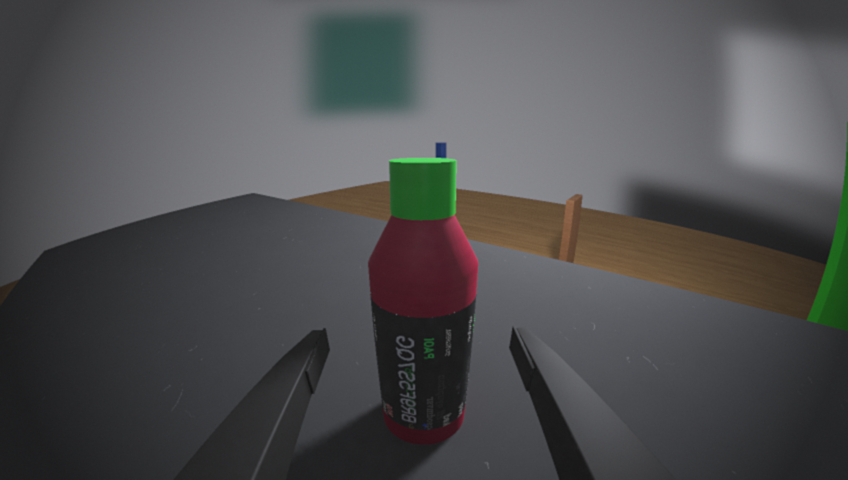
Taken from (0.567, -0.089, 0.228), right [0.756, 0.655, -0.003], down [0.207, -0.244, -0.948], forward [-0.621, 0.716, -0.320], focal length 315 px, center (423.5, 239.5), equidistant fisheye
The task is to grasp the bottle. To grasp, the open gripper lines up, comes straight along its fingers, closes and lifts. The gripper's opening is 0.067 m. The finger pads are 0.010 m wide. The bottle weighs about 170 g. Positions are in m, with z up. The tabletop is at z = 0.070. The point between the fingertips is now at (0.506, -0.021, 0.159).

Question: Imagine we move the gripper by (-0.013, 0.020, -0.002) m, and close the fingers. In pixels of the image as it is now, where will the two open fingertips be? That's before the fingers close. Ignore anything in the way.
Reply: (349, 310) and (503, 308)

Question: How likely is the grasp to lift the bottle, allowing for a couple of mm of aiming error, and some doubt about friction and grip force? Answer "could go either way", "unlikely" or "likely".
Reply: unlikely

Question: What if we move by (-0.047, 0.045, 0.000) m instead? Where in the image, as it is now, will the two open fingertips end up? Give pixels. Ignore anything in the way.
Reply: (349, 268) and (471, 267)

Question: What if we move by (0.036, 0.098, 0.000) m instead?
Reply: (532, 279) and (633, 273)
